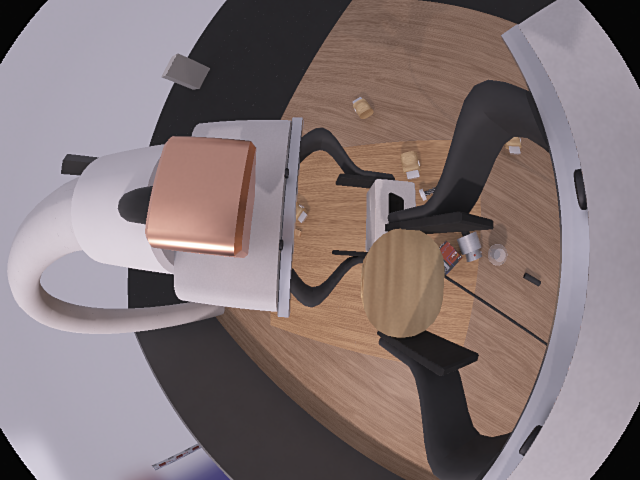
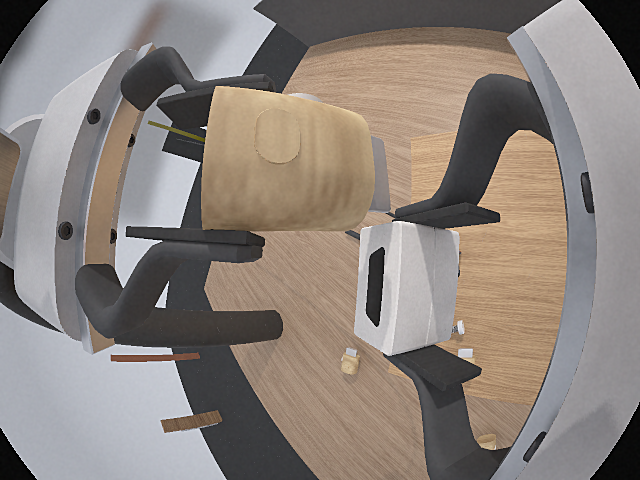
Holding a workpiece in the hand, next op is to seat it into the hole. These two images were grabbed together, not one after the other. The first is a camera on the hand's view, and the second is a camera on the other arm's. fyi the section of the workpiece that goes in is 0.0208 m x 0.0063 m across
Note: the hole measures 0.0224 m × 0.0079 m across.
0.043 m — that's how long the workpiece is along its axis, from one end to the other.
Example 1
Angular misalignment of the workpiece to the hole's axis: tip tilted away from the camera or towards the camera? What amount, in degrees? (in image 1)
away, 7°
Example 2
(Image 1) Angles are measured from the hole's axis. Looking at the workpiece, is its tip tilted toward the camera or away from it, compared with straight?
away
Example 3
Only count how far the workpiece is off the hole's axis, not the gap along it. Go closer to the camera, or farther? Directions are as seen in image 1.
Farther.
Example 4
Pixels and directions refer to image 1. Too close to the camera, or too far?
Too close.
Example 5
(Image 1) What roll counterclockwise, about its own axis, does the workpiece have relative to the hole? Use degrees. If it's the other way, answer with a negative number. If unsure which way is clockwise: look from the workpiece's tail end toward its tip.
-1
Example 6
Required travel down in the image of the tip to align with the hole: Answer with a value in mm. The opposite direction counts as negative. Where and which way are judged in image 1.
-29
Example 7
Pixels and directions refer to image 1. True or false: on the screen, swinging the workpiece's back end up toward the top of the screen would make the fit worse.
True
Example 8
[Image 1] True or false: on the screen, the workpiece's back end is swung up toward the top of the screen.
True
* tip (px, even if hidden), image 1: (384,279)
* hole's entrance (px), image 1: (396,215)
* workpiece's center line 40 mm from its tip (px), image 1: (403,282)
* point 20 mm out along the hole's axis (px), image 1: (411,208)
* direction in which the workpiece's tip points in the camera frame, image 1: [0.18, 0.12, 0.98]
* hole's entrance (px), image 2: (374,286)
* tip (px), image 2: (380,176)
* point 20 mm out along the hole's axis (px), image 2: (306,286)
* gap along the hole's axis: 3 mm
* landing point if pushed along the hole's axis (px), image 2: (388,179)
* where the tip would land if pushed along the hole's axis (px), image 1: (383,278)
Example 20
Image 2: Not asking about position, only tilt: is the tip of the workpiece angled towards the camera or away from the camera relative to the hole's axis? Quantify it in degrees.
away, 8°
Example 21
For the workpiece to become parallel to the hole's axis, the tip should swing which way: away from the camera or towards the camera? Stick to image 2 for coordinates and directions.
towards
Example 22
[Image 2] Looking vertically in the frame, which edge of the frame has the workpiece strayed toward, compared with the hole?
The top edge
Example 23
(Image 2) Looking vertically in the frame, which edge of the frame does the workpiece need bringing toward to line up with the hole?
The bottom edge
